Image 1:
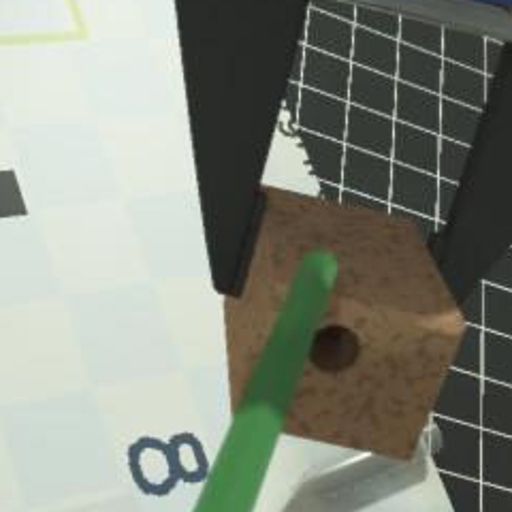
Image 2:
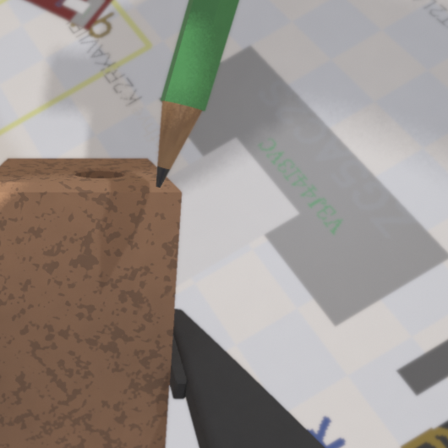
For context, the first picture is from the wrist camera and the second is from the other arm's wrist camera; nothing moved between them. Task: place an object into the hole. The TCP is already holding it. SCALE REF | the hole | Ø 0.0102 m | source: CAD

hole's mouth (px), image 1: (333, 350)
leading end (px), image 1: (328, 243)
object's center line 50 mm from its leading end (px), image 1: (283, 360)
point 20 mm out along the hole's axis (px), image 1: (346, 401)
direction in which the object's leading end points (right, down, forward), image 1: [0.28, -0.44, 0.85]
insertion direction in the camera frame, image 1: [0.04, -0.48, 0.88]
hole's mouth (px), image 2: (99, 173)
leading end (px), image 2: (158, 187)
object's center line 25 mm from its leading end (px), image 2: (207, 18)
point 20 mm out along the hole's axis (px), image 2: (101, 69)
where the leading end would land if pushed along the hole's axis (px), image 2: (157, 198)
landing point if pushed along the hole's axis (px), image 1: (327, 240)
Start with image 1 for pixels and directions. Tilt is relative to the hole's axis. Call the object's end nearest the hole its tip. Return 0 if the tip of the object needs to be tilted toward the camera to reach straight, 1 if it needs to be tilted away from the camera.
0
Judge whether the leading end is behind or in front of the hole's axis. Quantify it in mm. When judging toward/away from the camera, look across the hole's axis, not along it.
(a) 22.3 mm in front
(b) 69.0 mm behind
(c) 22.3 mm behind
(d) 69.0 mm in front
a
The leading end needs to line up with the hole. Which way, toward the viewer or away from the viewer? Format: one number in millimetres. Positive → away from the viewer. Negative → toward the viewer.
+22.3
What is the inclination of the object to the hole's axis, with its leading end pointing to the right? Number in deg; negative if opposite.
+12.8
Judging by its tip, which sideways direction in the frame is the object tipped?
Right
